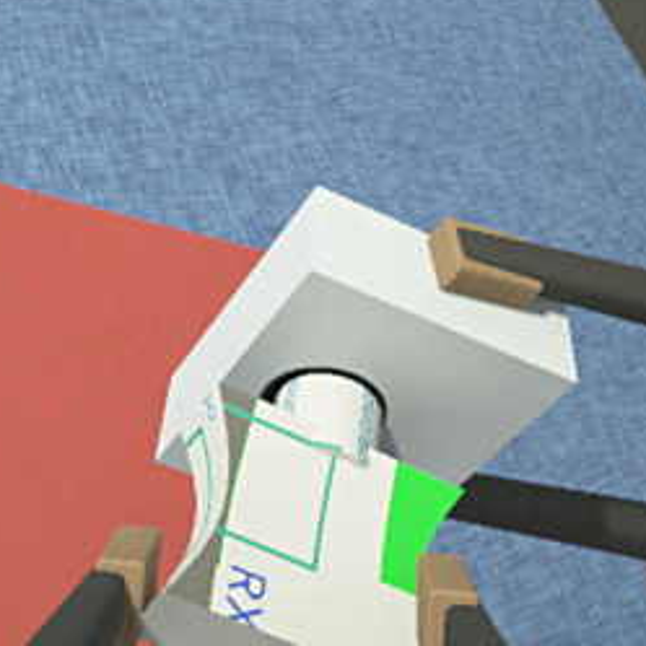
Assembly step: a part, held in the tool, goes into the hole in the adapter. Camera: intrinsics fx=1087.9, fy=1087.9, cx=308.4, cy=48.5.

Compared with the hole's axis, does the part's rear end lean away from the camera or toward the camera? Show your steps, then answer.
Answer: Tip at [329, 406]
30 mm back along its center line: [298, 604]
If it were straight, that would be at [318, 603]
The difference has a component of 3.5 px away from the camera
At about 3.98 px/mm, that's 3.5 / 3.98 = 0.9 mm
Its rear end leans asin(0.9 / 30) = 2° that way, so its tip points toward the camera
=> Away

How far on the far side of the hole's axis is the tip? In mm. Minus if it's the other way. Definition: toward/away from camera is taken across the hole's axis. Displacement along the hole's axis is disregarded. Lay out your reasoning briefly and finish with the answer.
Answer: Tip at [329, 406], hole at [322, 408]
Gap along the axis ≈ 0.8 mm
Pushed straight in, it lands at [329, 401]
Its miss has a component of 7.4 px toward the camera
Scale that way ≈ 4.08 px/mm
Offset = 7.4 / 4.08 = 1.8 mm
=> -1.8

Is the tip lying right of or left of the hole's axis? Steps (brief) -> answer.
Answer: Tip at [329, 406], hole at [322, 408]
Gap along the axis ≈ 0.8 mm
Pushed straight in, it lands at [329, 401]
Its miss has a component of 6.7 px right
Scale that way ≈ 6.58 px/mm
Offset = 6.7 / 6.58 = 1.0 mm
=> Right
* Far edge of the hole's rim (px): [320, 443]
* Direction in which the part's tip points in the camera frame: [0.15, -0.60, 0.79]
